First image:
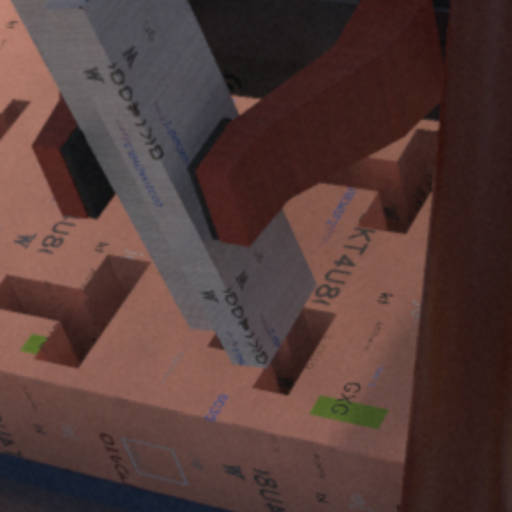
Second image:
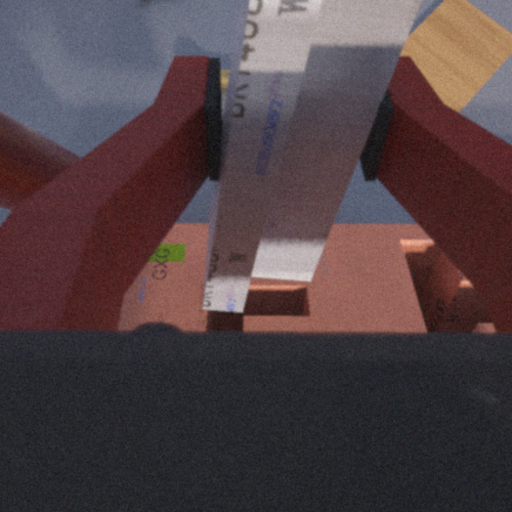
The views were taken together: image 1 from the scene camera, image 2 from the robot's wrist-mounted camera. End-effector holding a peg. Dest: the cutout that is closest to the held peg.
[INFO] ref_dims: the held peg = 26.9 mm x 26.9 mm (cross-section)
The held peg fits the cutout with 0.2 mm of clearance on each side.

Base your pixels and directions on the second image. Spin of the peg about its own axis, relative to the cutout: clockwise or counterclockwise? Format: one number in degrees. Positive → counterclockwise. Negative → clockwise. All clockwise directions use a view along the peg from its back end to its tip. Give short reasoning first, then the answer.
Across its tip, its midline runs from (210, 261) to (303, 269)
Matched to the cutout, that would run from (210, 261) to (303, 269)
So it's rolled about 0°
=> 0

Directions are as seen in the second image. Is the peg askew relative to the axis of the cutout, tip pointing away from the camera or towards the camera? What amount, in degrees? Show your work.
If it were straight, the peg would be seen about 32° from end-on
It's seen about 34° from end-on
Its back end leans 34 - 32 = 2° away from the camera, so its tip points towards the camera
=> 2° towards

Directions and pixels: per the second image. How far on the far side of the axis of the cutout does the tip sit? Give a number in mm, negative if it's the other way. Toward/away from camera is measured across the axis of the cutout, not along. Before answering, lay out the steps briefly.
The second image: tip at (257, 265), cutout at (257, 300)
The first image: tip at (246, 324), cutout at (263, 343)
Let g be the gap along the axis, d the offset away from the second image's camera, and s the offset to the right in the second image
s ≈ -0.4 mm
In the second image it looks 8.4 mm out along the axis: 0.47 g + 0.88 d = 8.4
In the first image it looks 5.5 mm out along the axis: 0.73 g - 0.5 d + 0.47 s = 5.5
Solving: g = 10.5 mm, d = 3.9 mm
=> +3.9

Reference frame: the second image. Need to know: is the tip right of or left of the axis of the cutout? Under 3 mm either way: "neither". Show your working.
Tip at (257, 265), cutout at (257, 300)
Gap along the axis ≈ 10.5 mm
Pushed straight in, it lands at (256, 286)
Its miss has a component of 1.6 px left
Scale that way ≈ 3.68 px/mm
Offset = 1.6 / 3.68 = 0.4 mm
=> neither
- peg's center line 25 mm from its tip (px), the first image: (205, 245)
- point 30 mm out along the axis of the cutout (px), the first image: (231, 252)
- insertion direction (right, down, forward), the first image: [0.22, 0.60, 0.77]
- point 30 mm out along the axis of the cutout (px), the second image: (260, 233)
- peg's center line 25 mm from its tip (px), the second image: (273, 203)
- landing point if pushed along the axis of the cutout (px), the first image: (257, 355)

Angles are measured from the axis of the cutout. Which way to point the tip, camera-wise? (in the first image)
Away from the camera.

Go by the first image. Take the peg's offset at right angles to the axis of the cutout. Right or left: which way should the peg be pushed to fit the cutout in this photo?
It should be pushed to the right.

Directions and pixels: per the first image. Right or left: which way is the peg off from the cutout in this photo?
It's off to the left.
